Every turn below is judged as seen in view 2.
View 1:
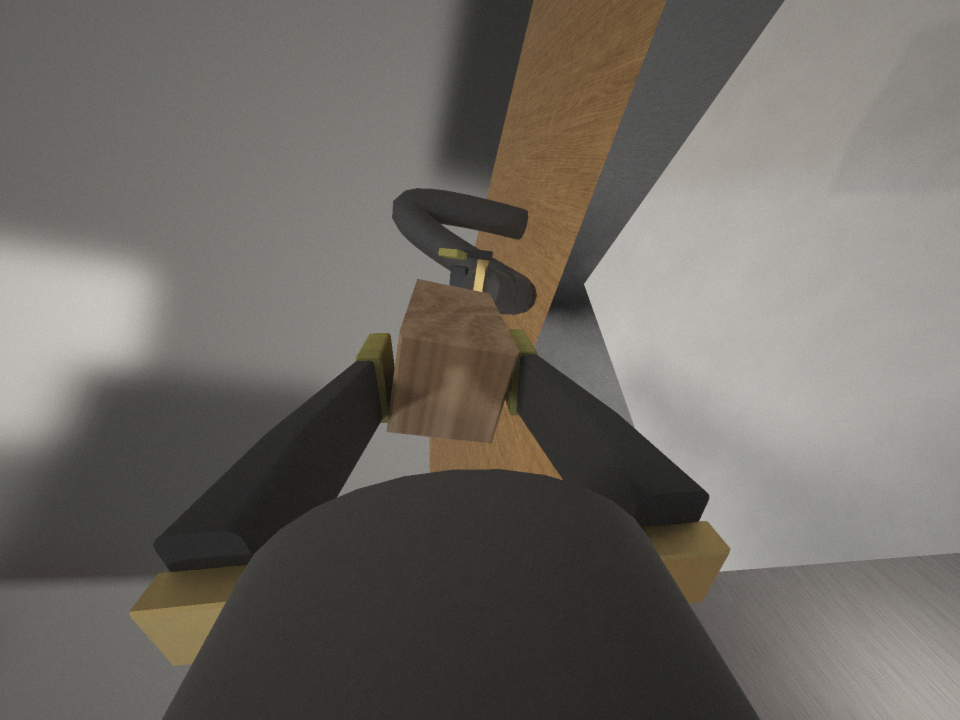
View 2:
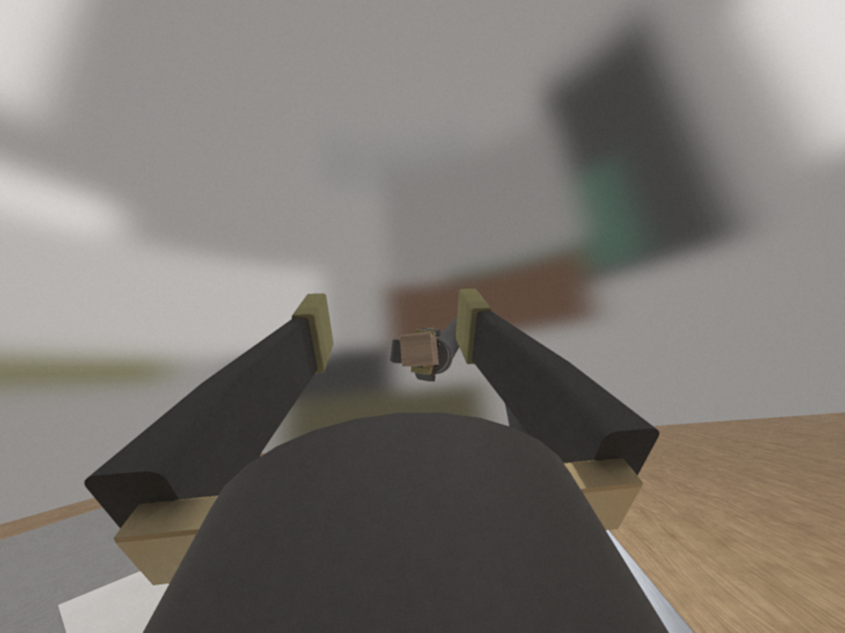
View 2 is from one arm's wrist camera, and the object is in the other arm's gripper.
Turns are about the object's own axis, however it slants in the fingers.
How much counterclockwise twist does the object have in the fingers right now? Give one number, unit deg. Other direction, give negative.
12
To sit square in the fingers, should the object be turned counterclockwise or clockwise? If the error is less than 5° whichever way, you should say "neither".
Clockwise
